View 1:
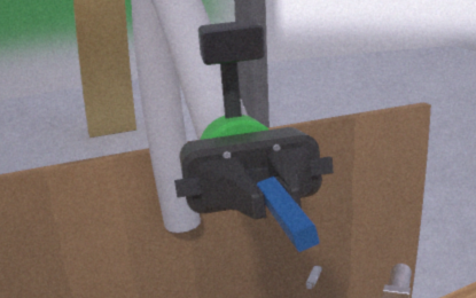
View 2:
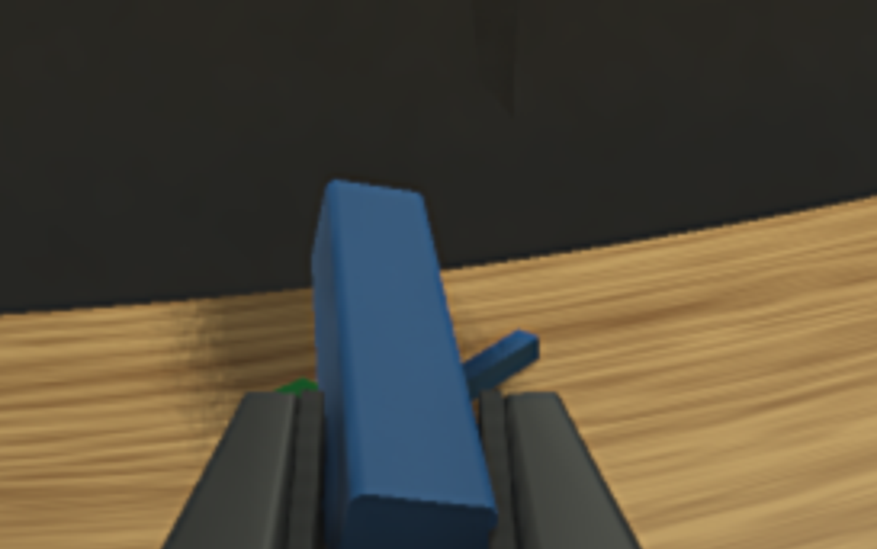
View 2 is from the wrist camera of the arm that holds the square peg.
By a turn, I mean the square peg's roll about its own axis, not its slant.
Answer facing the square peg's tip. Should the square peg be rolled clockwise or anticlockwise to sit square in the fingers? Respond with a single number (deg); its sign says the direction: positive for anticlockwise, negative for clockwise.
-11

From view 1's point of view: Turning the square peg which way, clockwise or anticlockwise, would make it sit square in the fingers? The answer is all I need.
Clockwise

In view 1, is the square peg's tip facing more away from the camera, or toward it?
Toward

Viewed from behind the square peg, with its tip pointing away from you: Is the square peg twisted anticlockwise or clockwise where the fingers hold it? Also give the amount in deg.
Clockwise, 11°
